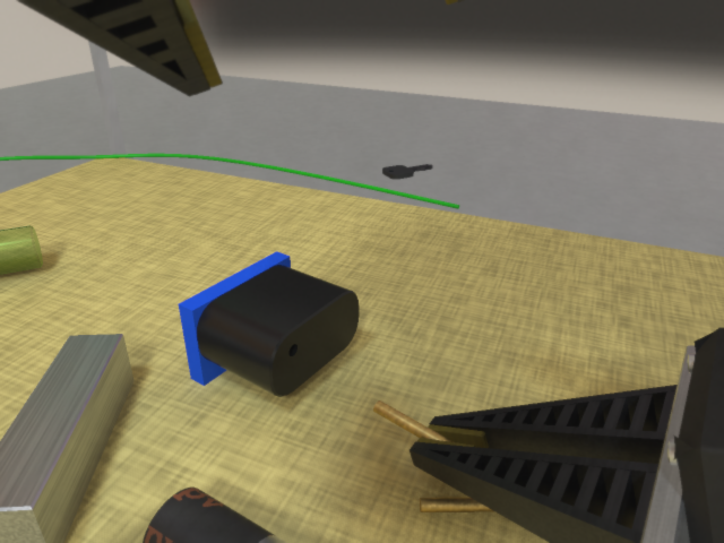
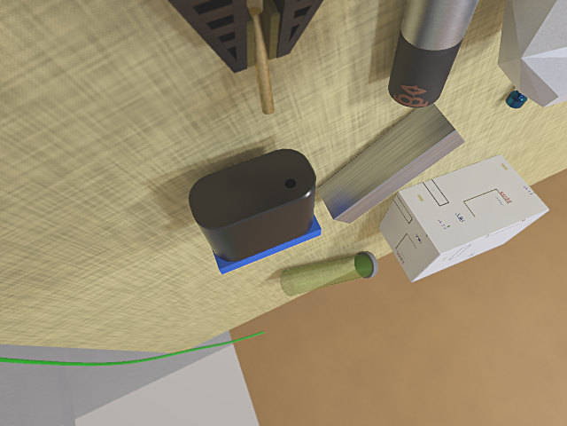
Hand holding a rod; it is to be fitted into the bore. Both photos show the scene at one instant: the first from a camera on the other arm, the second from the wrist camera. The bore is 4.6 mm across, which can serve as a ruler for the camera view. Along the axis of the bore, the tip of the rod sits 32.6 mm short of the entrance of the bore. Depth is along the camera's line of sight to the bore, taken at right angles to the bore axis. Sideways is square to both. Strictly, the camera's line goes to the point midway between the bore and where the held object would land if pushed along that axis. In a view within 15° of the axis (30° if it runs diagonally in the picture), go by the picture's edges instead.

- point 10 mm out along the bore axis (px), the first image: x=316, y=360
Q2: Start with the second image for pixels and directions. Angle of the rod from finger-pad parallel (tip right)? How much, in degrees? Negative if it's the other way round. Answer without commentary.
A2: -2
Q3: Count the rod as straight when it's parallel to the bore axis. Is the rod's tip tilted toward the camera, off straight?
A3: Yes.
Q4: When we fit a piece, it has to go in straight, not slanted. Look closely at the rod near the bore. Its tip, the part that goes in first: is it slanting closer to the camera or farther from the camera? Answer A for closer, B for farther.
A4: A
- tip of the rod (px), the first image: x=376, y=405
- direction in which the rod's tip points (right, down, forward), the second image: [0.09, 0.54, 0.83]
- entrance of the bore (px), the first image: x=293, y=350
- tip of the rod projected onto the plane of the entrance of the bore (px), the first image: x=299, y=368
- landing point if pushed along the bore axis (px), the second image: x=274, y=167
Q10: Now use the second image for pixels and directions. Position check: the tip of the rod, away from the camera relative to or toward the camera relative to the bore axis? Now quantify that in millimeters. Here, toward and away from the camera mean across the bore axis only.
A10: away, 8 mm
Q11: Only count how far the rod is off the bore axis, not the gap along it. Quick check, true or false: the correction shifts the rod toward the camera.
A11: True
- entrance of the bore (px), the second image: x=290, y=183
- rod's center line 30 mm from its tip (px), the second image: x=255, y=19
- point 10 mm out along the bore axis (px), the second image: x=289, y=169
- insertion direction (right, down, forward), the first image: [-0.82, -0.28, 0.49]
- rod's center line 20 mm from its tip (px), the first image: x=430, y=436
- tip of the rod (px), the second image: x=268, y=110
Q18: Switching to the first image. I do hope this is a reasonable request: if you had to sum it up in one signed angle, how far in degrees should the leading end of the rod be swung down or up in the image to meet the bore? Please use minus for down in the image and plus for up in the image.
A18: -4°
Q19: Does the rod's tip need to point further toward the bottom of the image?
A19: Yes
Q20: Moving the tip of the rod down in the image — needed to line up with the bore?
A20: no
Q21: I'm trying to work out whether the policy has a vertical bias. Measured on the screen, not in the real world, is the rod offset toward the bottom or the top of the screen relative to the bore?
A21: Bottom
